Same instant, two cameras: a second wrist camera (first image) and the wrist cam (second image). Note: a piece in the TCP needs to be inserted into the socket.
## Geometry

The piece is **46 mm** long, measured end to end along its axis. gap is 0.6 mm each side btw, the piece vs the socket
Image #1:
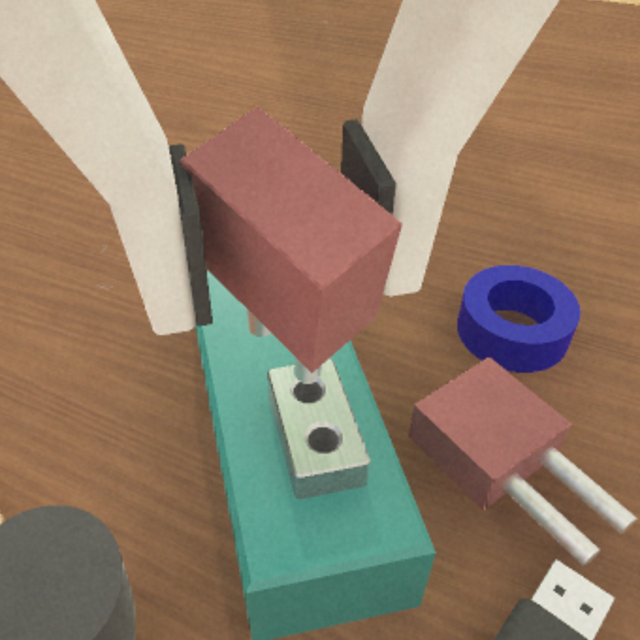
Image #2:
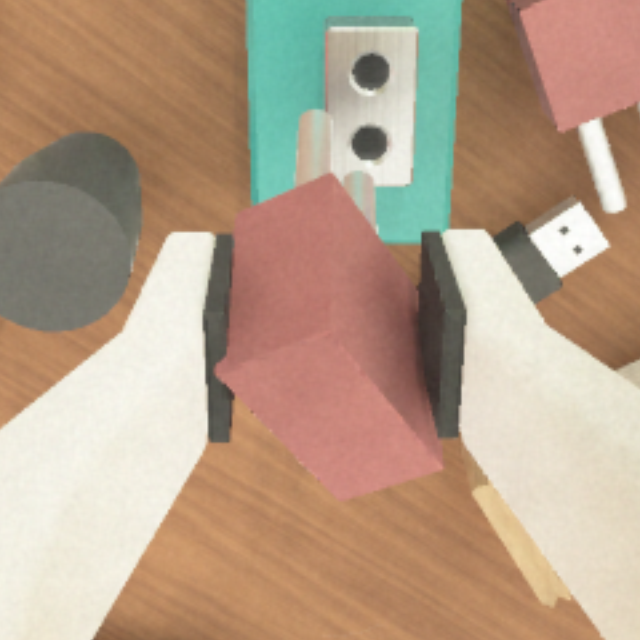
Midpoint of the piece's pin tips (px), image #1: (283, 347)
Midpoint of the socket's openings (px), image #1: (315, 412)
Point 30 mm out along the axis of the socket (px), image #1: (317, 306)
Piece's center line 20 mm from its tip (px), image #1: (284, 294)
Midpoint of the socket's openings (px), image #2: (370, 109)
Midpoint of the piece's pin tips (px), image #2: (337, 154)
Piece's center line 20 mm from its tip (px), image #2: (336, 252)
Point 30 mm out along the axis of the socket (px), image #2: (386, 178)
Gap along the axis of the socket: 20.9 mm
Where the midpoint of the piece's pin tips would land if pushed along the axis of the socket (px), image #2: (332, 109)
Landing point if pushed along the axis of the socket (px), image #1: (285, 417)

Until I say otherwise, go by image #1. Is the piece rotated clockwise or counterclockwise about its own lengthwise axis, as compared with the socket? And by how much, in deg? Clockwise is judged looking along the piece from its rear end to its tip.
30 degrees counterclockwise

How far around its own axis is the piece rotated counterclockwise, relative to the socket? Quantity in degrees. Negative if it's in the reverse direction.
30

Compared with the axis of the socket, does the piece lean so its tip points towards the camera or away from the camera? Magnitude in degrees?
17 degrees away

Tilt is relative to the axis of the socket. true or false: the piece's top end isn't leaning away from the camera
true

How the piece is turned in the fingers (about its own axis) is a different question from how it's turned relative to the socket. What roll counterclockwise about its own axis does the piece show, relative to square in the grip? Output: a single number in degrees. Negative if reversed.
31

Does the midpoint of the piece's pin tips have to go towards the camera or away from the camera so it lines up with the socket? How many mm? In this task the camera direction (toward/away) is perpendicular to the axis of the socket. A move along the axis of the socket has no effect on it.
1.3 mm away

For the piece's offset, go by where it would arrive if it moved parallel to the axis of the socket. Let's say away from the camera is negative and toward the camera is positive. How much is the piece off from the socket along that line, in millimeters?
+1.3 mm

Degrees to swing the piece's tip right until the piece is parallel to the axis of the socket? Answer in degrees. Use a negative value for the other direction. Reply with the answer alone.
2

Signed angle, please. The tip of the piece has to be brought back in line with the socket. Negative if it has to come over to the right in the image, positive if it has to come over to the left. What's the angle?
-2°

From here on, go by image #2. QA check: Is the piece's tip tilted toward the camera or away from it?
The tip is tilted 17° toward the camera.

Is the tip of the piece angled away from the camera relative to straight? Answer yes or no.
no
